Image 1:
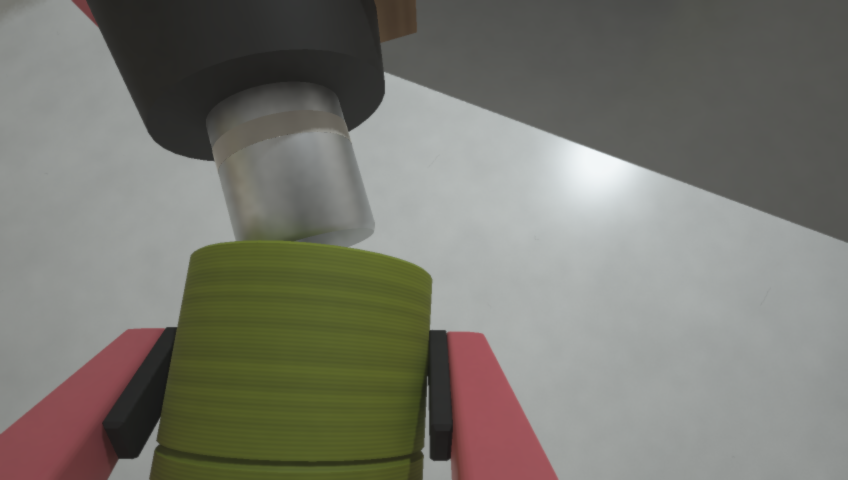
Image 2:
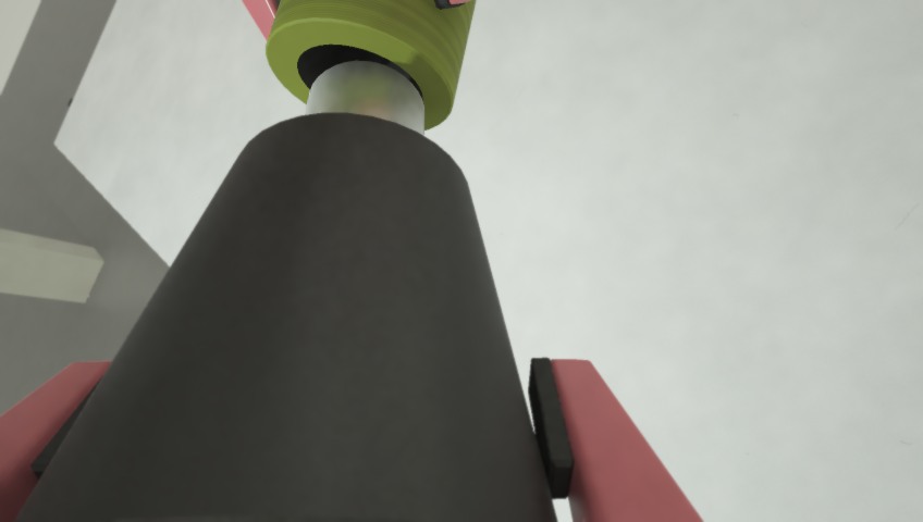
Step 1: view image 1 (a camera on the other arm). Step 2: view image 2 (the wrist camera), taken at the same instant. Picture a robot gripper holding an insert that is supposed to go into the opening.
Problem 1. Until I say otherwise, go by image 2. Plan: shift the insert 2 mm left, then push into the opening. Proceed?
Not yet. Swing the insert's rear end 5 deg left and 21 deg to the far side, pivoting on its tip. Then make that move, and guide it straight in.
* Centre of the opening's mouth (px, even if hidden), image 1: (317, 271)
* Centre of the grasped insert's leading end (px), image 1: (312, 248)
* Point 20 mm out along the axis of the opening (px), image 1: (331, 141)
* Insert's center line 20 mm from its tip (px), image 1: (277, 122)
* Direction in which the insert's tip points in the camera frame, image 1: [0.29, 0.95, -0.12]
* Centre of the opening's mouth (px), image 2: (361, 86)
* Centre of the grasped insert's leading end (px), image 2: (367, 107)
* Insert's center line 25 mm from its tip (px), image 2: (353, 223)
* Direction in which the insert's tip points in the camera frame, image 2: [-0.01, -0.83, 0.55]
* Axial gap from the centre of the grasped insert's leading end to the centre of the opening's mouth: 4 mm
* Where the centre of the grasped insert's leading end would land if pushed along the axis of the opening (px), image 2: (372, 89)
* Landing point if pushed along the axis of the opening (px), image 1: (309, 272)

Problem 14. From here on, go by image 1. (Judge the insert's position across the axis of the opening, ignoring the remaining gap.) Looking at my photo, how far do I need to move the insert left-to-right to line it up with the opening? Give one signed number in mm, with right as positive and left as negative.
+1 mm

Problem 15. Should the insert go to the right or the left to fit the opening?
It should go to the right.
